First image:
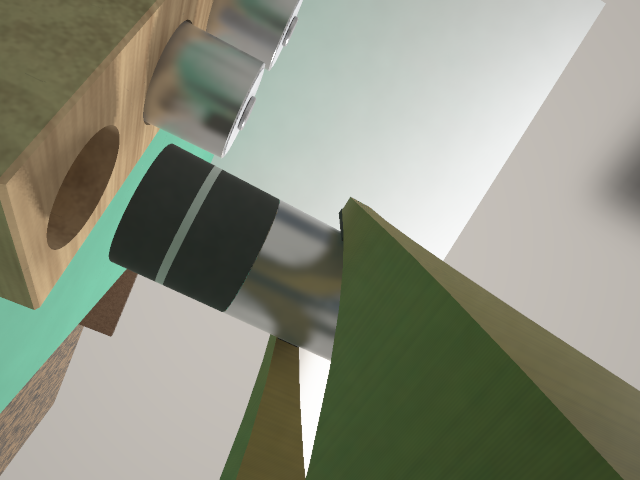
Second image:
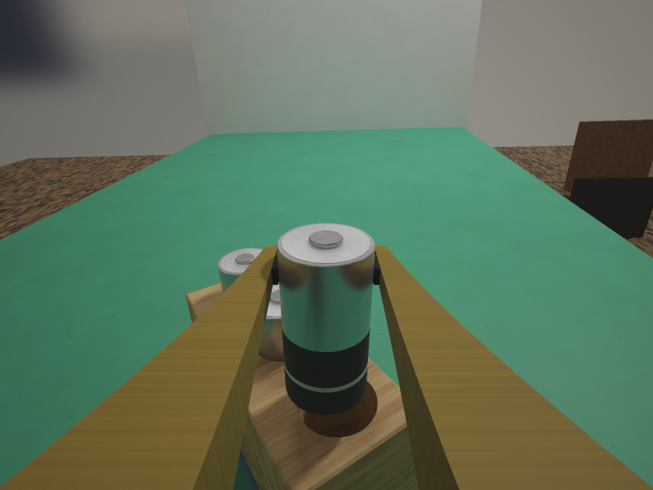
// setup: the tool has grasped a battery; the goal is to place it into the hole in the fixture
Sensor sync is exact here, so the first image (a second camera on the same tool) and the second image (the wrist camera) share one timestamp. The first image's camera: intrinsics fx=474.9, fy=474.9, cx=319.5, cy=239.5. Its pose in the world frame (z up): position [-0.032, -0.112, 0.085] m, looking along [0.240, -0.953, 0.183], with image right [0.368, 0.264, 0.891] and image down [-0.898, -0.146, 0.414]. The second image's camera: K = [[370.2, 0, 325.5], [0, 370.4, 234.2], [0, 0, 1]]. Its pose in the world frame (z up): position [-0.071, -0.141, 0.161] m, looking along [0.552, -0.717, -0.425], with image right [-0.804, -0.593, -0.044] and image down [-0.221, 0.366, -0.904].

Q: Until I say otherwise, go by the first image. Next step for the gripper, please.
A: Tilt the battery's rear end 2° up in the image, pivoting on its leading end. Shift the battery 2.0 mm down in the image and 3.4 mm farther from the camera. Then guide it straight in.
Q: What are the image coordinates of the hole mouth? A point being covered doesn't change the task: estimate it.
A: (86, 187)
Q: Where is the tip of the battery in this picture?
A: (141, 201)
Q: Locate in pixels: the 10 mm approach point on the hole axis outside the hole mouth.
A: (134, 209)
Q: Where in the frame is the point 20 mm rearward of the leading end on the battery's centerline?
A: (233, 246)
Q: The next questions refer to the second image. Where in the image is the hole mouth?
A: (337, 400)
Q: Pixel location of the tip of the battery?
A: (326, 381)
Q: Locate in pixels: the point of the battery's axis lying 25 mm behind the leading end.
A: (326, 318)
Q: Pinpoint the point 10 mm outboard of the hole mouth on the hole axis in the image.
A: (336, 378)
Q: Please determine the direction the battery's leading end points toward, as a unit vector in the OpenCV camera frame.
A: [0.00, 0.91, 0.42]
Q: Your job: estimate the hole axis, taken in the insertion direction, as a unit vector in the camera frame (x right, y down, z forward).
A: [0.04, 0.90, 0.43]
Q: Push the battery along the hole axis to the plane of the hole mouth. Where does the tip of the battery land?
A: (327, 405)
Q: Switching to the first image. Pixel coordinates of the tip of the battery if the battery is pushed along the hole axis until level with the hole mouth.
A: (86, 176)
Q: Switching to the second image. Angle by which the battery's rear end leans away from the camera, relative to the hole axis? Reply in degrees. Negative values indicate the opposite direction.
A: 0
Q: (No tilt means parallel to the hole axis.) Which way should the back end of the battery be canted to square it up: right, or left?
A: It should be canted left.
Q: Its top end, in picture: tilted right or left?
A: right
